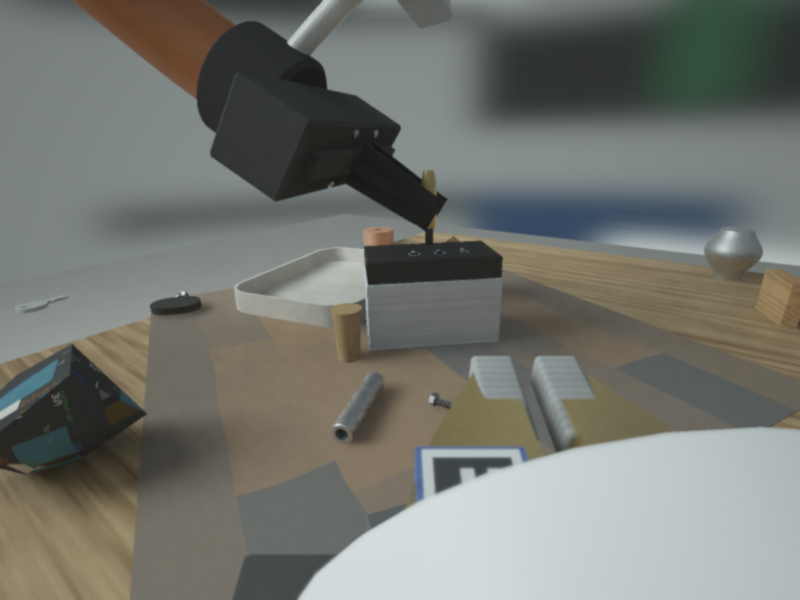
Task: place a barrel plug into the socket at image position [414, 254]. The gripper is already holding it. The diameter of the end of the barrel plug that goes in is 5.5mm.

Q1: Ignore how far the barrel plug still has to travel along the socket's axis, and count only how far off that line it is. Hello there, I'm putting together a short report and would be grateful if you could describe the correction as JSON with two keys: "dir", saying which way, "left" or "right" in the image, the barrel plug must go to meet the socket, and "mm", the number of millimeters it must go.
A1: {"dir": "left", "mm": 9.6}

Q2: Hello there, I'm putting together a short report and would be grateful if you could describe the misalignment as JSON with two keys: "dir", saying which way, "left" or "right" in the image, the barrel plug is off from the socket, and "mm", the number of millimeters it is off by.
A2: {"dir": "right", "mm": 9.6}

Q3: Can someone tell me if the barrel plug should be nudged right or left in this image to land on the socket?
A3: It should be nudged left.
